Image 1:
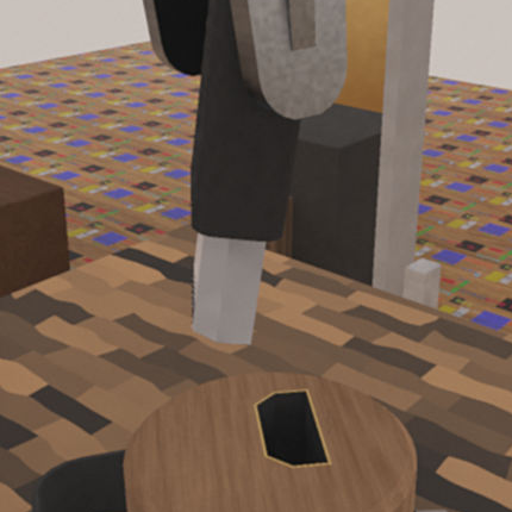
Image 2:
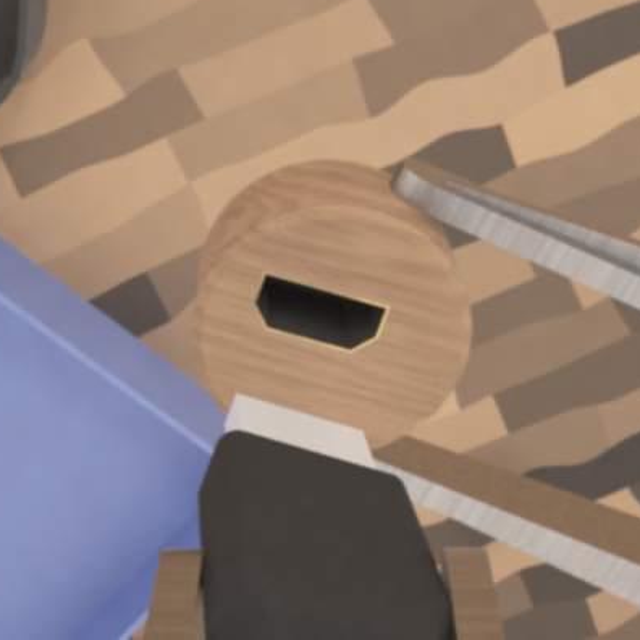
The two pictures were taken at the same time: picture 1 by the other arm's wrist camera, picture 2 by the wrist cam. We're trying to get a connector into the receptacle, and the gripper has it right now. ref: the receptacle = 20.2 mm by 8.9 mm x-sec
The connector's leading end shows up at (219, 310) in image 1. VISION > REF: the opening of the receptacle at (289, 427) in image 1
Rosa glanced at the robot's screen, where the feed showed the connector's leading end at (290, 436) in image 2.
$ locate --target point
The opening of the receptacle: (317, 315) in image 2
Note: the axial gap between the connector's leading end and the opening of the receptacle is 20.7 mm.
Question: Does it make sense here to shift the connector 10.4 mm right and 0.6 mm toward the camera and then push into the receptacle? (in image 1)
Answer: No. Tilt the connector's rear end 8° left, pivoting on its tip. Twist it 3° counterclockwise, as seen from its rear end. Then make that move, and guide it straight in.
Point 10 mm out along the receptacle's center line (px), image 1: (289, 372)
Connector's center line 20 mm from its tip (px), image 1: (235, 186)
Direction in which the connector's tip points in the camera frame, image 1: [-0.14, 0.91, 0.39]
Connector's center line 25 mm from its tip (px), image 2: (308, 520)
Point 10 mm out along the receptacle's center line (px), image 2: (320, 344)
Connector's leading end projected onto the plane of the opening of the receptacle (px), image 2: (287, 367)
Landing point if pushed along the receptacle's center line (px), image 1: (223, 426)

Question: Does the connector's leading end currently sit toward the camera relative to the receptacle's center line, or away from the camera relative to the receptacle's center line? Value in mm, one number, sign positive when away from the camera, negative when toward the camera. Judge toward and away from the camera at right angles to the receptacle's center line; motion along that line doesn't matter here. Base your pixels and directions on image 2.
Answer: 9.0

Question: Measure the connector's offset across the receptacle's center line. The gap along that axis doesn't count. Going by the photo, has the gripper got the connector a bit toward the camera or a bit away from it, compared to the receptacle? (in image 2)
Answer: A bit away from the camera, 9.0 mm.
